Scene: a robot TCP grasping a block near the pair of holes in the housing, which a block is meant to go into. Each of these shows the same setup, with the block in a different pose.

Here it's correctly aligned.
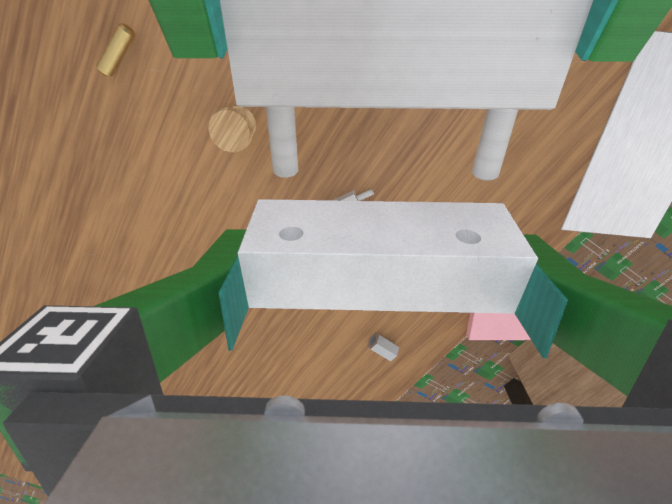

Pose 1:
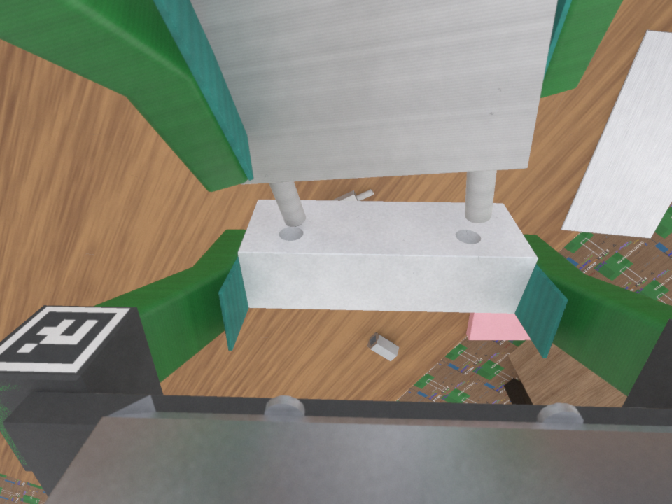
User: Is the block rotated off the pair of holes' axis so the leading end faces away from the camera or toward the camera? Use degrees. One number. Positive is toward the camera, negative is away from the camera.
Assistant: -9

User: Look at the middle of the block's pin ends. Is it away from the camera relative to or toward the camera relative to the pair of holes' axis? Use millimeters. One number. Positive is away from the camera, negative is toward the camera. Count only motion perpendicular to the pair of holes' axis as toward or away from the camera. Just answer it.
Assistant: 0
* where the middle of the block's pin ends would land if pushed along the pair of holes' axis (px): (379, 235)
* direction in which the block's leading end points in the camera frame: [0.20, 0.69, 0.70]

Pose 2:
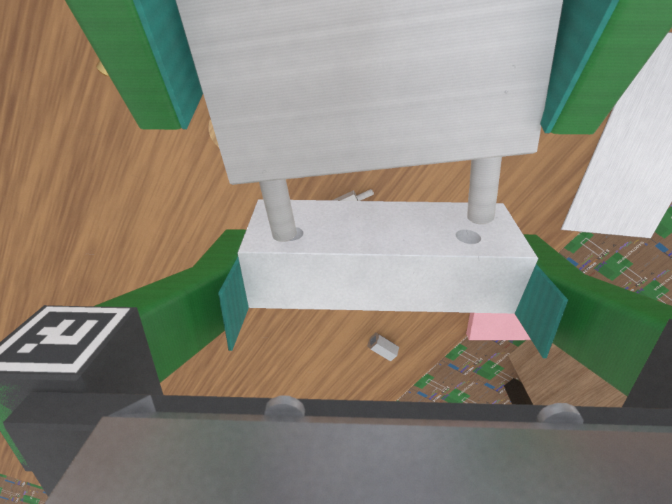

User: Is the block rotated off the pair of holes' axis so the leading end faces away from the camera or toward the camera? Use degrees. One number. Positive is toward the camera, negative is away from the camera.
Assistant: 4

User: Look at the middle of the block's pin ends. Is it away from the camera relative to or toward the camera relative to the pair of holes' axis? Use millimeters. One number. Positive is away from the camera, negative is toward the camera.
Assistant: -6
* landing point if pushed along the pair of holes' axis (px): (378, 249)
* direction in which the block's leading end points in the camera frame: [0.12, 0.83, 0.54]

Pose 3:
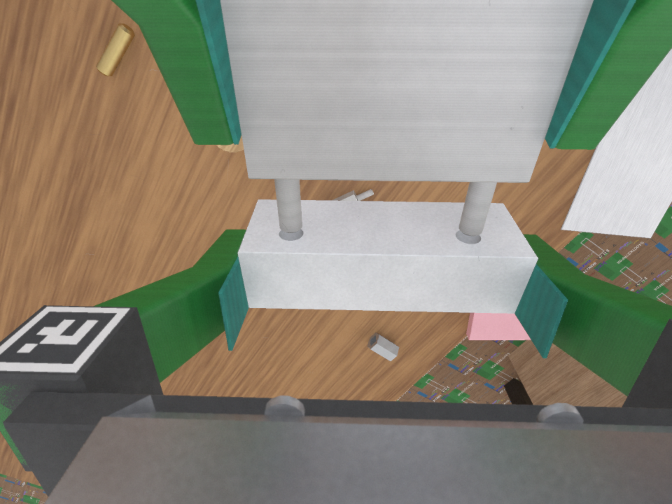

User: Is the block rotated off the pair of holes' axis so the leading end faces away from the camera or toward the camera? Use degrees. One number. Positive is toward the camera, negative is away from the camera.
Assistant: 0

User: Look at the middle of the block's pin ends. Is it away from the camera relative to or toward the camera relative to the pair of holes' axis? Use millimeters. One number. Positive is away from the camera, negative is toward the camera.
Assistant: 0
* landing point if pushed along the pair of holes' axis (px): (379, 234)
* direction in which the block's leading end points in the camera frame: [0.00, 0.79, 0.62]

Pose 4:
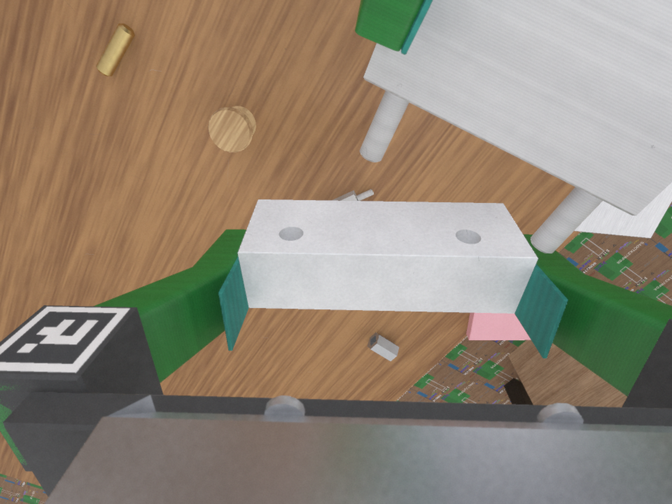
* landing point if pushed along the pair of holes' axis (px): (445, 236)
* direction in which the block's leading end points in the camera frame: [-0.35, 0.72, 0.60]

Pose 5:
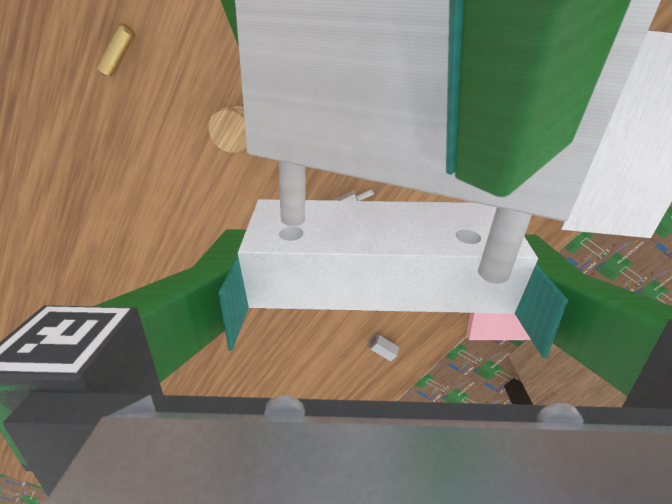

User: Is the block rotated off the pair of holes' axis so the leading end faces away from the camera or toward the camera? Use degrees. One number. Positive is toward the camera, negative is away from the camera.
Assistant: 6

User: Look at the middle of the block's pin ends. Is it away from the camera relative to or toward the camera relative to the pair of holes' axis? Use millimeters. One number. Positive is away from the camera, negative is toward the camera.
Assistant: -13
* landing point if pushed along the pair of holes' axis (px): (380, 269)
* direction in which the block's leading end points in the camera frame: [-0.05, 0.85, 0.53]

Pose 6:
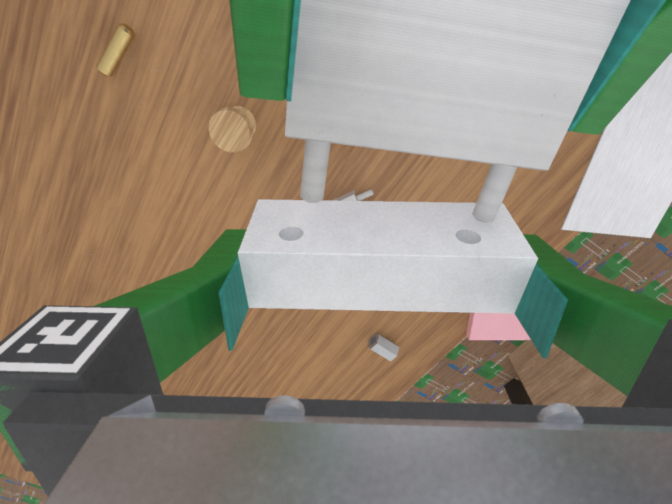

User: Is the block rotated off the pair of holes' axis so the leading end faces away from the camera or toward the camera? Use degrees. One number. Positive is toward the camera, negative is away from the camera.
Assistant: 5

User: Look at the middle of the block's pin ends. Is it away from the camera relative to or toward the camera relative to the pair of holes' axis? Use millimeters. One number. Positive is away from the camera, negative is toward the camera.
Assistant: 5
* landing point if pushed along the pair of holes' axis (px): (397, 225)
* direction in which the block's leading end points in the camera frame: [-0.14, 0.82, 0.55]

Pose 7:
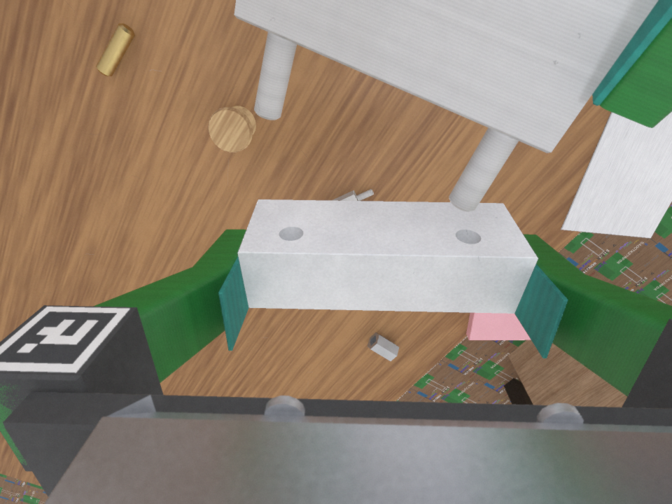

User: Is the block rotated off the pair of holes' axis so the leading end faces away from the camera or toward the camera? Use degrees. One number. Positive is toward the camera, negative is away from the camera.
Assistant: 2

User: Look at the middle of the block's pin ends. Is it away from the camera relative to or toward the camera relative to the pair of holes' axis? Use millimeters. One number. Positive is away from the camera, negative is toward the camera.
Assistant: -5
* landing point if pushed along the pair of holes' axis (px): (356, 245)
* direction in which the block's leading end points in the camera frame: [-0.30, 0.75, 0.58]
